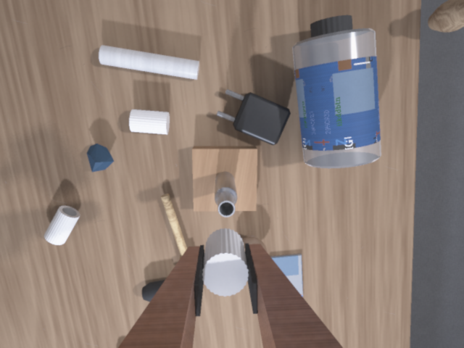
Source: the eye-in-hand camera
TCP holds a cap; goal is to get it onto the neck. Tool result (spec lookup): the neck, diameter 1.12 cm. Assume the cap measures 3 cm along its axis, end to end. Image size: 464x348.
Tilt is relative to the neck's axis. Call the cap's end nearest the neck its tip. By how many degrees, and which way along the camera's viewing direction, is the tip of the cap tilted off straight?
3.5° away from the camera

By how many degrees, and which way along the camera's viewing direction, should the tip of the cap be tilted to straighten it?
3.5° toward the camera

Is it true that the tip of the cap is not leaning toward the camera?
Yes

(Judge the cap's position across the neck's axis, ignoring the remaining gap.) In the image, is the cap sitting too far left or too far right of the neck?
Left

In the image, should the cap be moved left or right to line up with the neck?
Right

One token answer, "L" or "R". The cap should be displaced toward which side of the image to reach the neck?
R
